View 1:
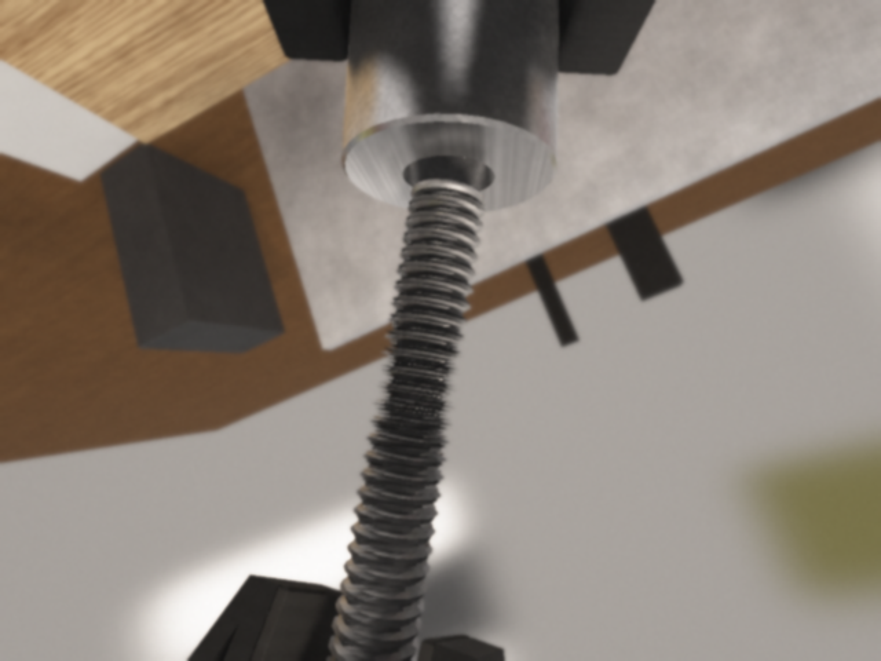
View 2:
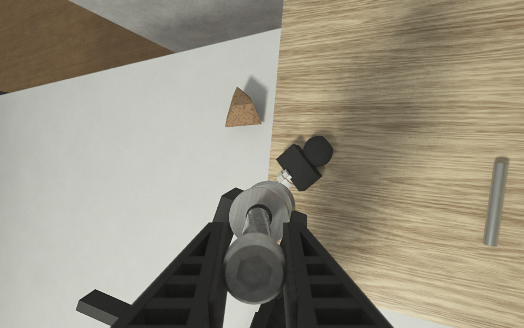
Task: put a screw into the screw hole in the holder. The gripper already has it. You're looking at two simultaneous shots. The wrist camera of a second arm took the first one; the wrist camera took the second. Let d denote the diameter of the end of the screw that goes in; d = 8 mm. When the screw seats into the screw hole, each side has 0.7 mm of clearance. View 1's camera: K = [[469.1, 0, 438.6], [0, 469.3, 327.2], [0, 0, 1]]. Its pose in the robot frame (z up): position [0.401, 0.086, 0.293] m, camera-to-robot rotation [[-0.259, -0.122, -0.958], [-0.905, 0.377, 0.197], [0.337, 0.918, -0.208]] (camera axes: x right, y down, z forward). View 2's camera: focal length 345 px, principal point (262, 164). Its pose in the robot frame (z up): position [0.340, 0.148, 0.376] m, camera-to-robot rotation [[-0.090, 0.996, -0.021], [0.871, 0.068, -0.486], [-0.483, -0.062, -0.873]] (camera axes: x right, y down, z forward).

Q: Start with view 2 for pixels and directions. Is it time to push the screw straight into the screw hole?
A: Not yet. Swing the screw's tail end 6° left and 3° up in the image, pivoting on its tip. Then slide it straight in.
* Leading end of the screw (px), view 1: (449, 195)
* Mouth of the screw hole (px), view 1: (448, 177)
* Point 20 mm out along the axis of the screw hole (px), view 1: (441, 373)
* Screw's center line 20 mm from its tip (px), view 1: (416, 391)
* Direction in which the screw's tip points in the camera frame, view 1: [0.16, -0.98, 0.13]
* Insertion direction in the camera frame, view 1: [0.04, -0.99, 0.12]
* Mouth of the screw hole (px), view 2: (258, 217)
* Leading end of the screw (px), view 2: (257, 218)
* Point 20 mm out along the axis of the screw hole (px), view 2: (250, 225)
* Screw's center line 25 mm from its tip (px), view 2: (256, 235)
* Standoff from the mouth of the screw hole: 1.9 mm
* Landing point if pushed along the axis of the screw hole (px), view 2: (258, 217)
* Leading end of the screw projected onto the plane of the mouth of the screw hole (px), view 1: (449, 177)
